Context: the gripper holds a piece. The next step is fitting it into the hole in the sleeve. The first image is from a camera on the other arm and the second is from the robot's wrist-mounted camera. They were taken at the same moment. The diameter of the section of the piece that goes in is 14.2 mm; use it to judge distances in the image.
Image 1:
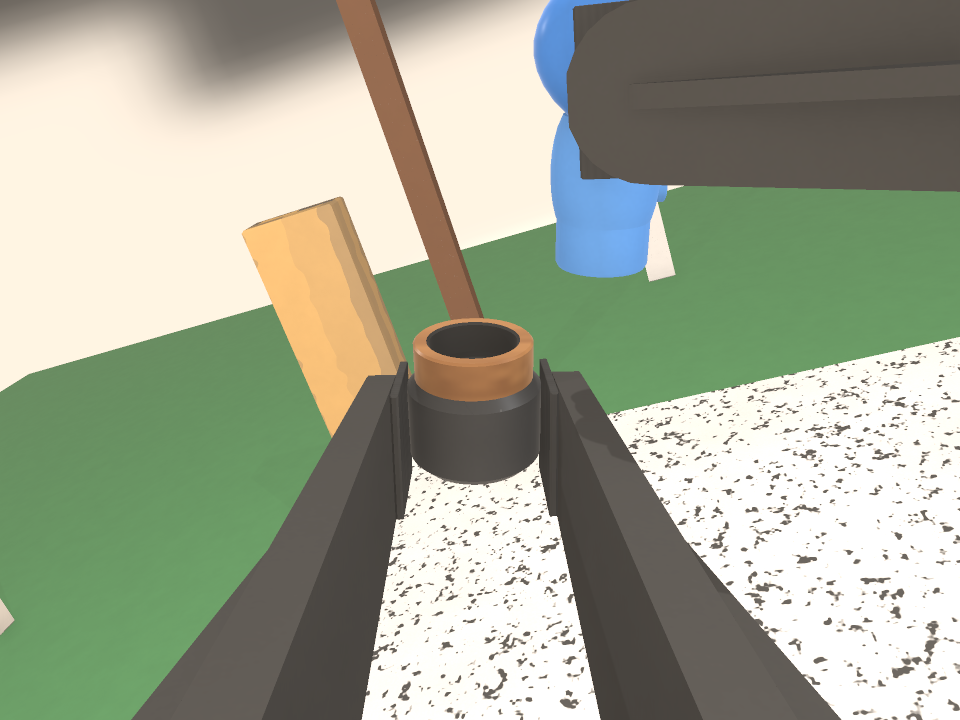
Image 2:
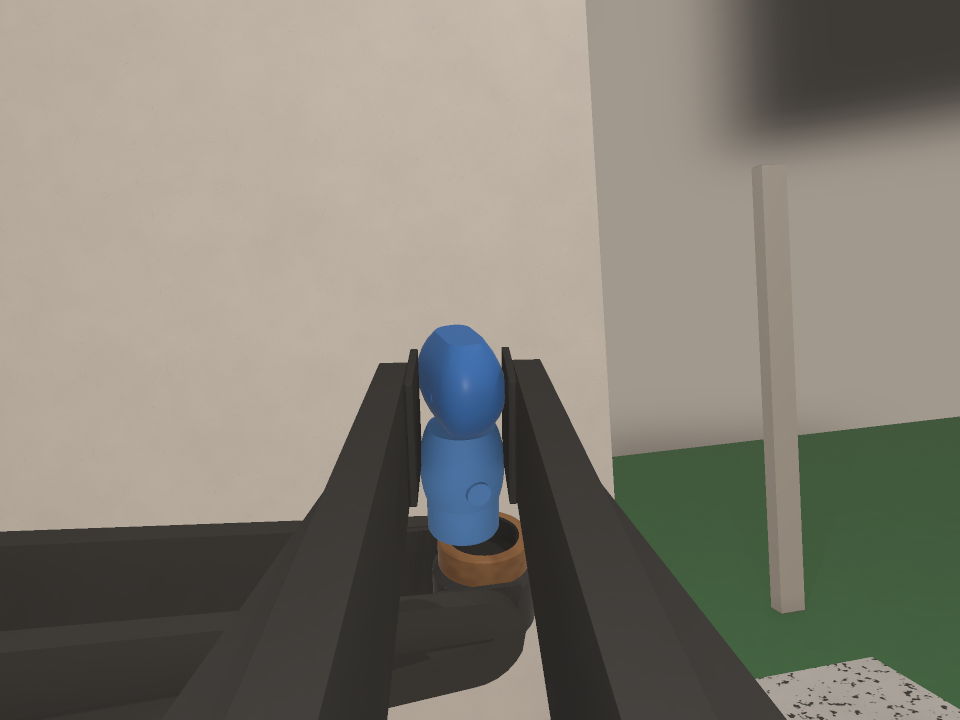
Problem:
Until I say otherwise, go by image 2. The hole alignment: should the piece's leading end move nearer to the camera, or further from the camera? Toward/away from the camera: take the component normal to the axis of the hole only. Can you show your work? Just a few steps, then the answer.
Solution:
Image 2: leading end at [463, 526], hole at [483, 534]
Image 1: leading end at [600, 263], hole at [473, 339]
Let g be the gap along the axis, d the offset away from image 2's camera, and s the offset to the right in image 2
s ≈ -4.2 mm
In image 2 it looks 1.6 mm out along the axis: 0.83 g + 0.56 d + 0.01 s = 1.6
In image 1 it looks 20.2 mm across the axis (right is positive): -0.93 d + 0.36 s = 20.2
Solving: g = 17.7 mm, d = -23.3 mm
Final answer: further

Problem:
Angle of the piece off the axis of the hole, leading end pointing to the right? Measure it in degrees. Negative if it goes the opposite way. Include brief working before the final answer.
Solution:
Leading end at [463, 526]
30 mm back along its center line: [460, 388]
If it were straight, that would be at [460, 388]
The difference has a component of 0.0 px to the left
At about 5.38 px/mm, that's 0.0 / 5.38 = 0.0 mm
Its back end leans asin(0.0 / 30) = 0° that way
Final answer: 0

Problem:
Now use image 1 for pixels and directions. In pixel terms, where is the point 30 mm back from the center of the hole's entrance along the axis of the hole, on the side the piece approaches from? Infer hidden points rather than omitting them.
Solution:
[469, 170]

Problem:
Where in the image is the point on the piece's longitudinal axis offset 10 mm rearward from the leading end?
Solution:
[603, 200]

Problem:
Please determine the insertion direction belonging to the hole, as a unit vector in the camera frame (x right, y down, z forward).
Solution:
[0.01, 0.91, 0.41]

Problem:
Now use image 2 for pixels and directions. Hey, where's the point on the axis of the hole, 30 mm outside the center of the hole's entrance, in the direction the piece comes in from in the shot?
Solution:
[481, 419]

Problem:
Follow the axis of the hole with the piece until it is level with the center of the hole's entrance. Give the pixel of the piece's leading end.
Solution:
[465, 598]

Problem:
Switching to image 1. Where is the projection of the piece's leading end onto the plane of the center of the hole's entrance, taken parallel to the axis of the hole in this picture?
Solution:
[595, 366]
